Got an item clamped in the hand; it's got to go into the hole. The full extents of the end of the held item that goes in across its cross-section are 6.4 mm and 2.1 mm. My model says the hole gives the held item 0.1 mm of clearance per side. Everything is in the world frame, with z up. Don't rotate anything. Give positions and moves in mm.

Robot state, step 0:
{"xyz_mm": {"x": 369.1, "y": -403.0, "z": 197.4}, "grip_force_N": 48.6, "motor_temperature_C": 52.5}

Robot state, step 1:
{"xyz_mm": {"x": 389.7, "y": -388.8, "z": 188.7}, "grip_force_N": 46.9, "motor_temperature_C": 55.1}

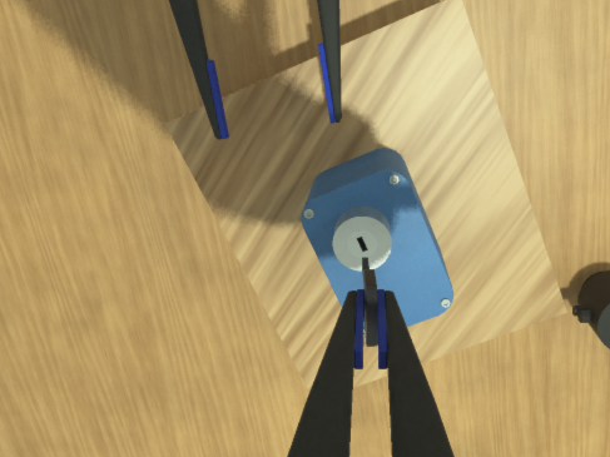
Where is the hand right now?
{"x": 389.7, "y": -388.8, "z": 188.7}
